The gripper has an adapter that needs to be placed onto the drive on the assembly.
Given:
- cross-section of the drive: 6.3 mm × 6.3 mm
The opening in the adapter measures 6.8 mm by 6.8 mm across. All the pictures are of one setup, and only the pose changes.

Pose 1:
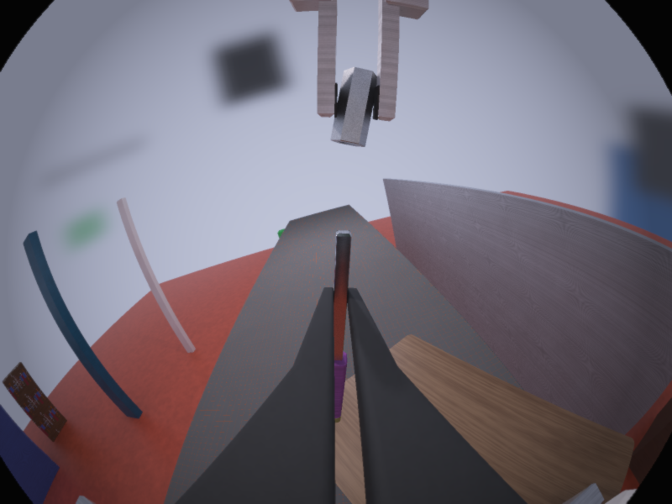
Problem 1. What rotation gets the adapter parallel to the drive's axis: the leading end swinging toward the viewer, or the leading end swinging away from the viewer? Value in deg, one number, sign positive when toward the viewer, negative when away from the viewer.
0

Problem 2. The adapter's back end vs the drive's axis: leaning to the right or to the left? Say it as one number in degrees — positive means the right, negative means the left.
+8

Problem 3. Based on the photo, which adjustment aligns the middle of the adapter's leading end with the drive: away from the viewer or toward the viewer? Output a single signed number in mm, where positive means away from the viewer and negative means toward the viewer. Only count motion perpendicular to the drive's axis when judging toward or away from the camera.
-6.2

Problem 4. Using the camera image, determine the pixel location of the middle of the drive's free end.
(343, 231)

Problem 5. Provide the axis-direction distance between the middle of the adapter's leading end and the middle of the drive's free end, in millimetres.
36.3

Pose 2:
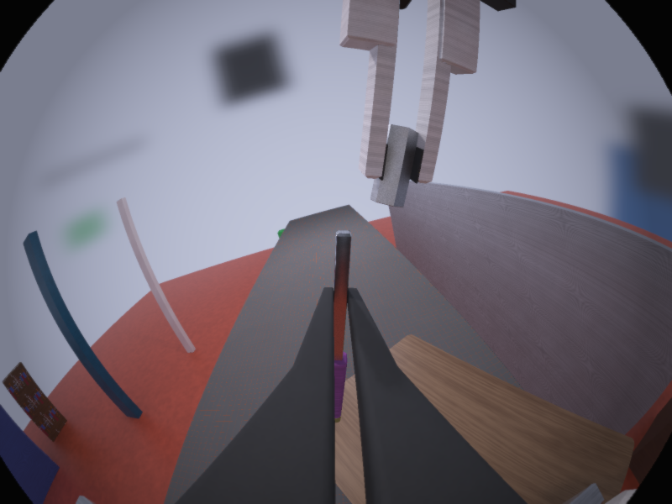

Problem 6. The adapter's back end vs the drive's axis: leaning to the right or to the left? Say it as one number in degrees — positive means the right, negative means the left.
+8

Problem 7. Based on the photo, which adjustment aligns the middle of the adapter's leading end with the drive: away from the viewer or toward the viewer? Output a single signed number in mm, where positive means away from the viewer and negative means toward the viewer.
-6.0

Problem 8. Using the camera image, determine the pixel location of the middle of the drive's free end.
(343, 231)

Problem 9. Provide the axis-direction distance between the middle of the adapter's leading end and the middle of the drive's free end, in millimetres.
12.3

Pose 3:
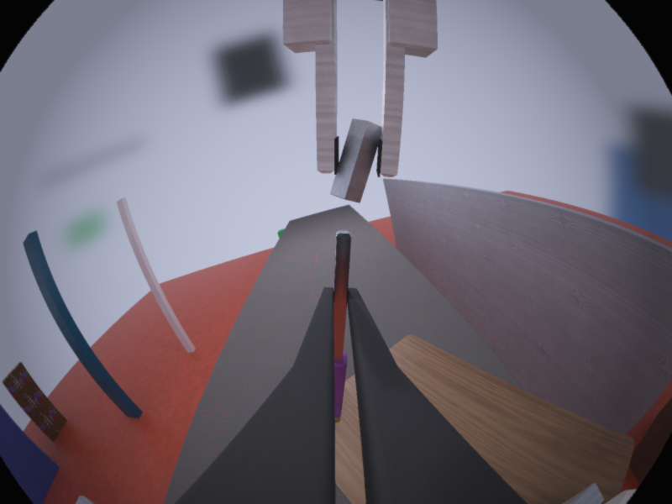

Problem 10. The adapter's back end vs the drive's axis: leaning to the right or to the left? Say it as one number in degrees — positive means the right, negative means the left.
+14

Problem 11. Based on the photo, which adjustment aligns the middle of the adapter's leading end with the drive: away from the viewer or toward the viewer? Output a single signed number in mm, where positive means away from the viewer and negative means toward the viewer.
-4.4

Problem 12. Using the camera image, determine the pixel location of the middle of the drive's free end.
(343, 231)

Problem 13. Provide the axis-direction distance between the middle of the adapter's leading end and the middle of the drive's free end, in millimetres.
13.5

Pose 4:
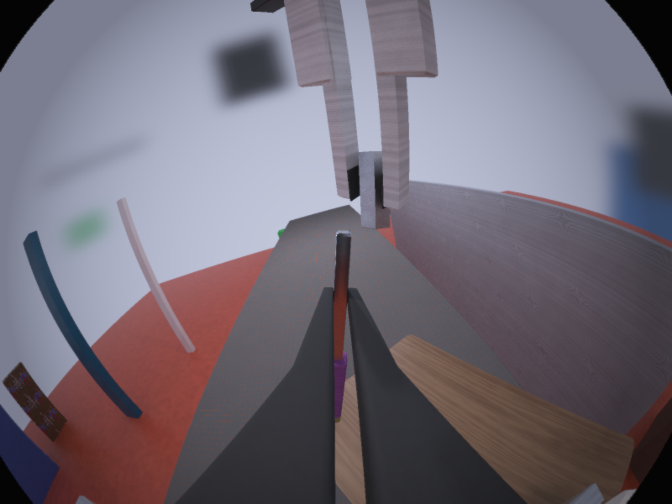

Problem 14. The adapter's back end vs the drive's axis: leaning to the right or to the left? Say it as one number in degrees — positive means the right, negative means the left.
-5

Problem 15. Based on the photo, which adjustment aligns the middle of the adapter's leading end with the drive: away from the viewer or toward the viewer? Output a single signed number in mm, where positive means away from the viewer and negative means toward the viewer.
-9.6

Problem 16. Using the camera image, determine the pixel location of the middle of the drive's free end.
(343, 231)

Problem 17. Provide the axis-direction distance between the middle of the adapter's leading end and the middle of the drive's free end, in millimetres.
1.5
